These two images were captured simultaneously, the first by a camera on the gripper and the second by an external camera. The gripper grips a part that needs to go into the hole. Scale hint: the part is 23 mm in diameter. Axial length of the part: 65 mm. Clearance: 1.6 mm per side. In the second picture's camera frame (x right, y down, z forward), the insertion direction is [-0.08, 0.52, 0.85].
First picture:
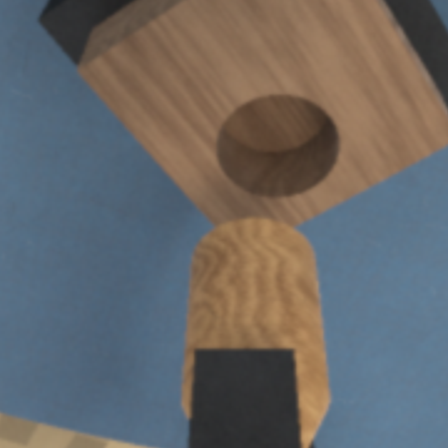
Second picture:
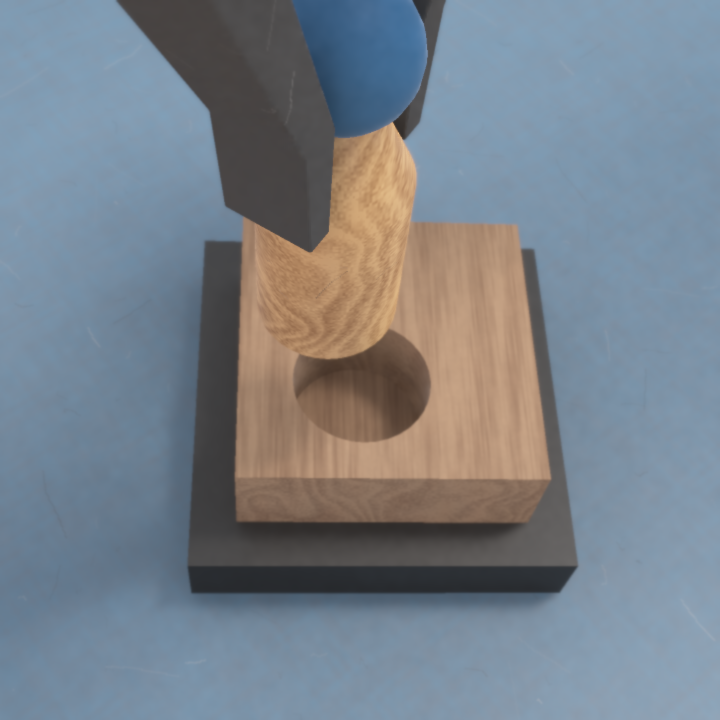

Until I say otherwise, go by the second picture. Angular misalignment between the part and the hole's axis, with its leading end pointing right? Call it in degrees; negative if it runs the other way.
+1

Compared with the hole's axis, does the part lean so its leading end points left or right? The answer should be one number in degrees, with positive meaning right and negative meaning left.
+1

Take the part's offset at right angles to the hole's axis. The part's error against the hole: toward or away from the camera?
Toward

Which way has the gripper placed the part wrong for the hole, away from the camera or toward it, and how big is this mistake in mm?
Toward the camera, 3 mm.
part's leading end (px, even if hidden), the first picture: x=253, y=264
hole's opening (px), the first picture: x=278, y=148
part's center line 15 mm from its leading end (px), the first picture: x=254, y=323
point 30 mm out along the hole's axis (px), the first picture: x=286, y=240
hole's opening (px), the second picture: x=362, y=380
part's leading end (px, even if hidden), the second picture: x=326, y=300
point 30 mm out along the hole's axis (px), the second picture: x=377, y=289
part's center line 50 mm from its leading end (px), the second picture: x=341, y=78
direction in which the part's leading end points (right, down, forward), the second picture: [-0.06, 0.52, 0.85]
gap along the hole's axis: 2.9 cm
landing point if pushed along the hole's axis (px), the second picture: x=318, y=388
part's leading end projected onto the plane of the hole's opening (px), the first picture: x=250, y=172

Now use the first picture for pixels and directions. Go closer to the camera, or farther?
Closer.
